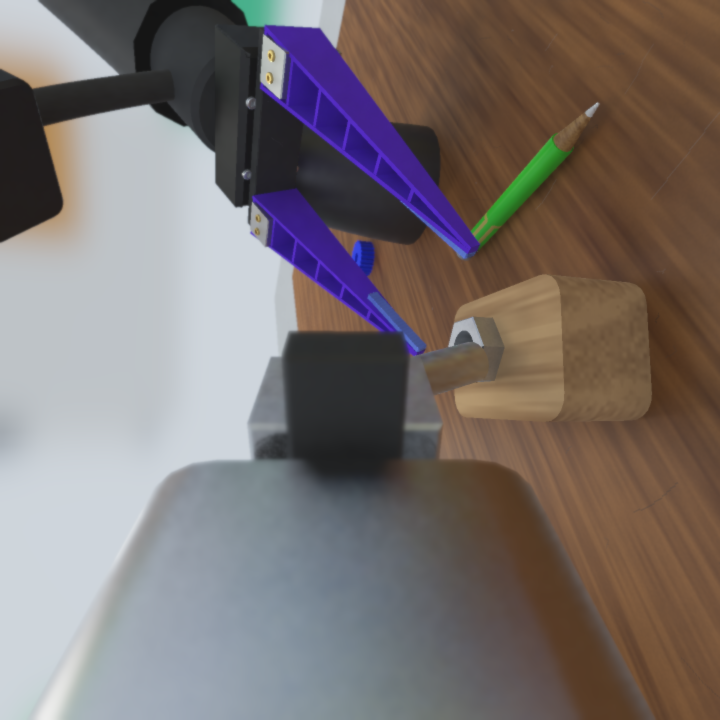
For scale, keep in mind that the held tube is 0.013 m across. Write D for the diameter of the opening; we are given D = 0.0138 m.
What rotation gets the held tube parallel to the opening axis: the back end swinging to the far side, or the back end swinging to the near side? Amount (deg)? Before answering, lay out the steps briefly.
Tip at [473, 361]
10 mm back along its center line: [449, 368]
If it were straight, that would be at [445, 360]
The difference has a component of 3.3 px to the near side
At about 1.54 px/mm, that's 3.3 / 1.54 = 2.1 mm
Its back end leans asin(2.1 / 10) = 12° that way, so its tip points to the far side
=> 12 deg to the far side
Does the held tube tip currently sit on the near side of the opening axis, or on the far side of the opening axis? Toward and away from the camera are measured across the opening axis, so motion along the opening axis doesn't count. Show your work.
Tip at [473, 361], opening at [463, 350]
Gap along the axis ≈ 2.4 mm
Pushed straight in, it lands at [480, 361]
Its miss has a component of 17.4 px to the near side
Scale that way ≈ 1.59 px/mm
Offset = 17.4 / 1.59 = 10.9 mm
=> Near side
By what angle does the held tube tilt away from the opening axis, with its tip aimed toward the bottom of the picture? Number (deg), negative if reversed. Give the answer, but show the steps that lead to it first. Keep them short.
Tip at [473, 361]
10 mm back along its center line: [449, 368]
If it were straight, that would be at [445, 360]
The difference has a component of 7.4 px toward the bottom of the picture
At about 3.21 px/mm, that's 7.4 / 3.21 = 2.3 mm
Its back end leans asin(2.3 / 10) = 13° that way, so its tip points toward the top of the picture
=> -13
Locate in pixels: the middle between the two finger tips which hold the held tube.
[345, 390]
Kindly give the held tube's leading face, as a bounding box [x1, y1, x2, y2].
[459, 341, 488, 381]
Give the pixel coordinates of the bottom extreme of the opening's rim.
[462, 370]
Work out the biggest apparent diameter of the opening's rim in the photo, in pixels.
40
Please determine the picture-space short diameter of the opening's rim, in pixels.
20
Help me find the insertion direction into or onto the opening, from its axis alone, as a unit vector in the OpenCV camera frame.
[0.95, 0.03, 0.30]
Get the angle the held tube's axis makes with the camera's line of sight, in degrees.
48
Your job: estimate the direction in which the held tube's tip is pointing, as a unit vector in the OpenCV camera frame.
[0.85, -0.21, 0.48]
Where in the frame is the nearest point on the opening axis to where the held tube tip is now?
[456, 350]
